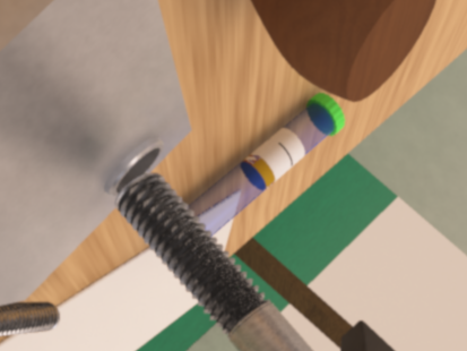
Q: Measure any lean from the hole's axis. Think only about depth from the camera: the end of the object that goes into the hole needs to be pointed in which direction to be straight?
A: Toward the camera

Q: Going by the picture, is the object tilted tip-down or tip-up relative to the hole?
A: tip-up

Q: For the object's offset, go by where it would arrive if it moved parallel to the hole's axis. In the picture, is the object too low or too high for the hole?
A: It's too low in the picture.

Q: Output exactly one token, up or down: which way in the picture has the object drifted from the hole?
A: down

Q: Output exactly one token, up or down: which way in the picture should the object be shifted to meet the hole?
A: up
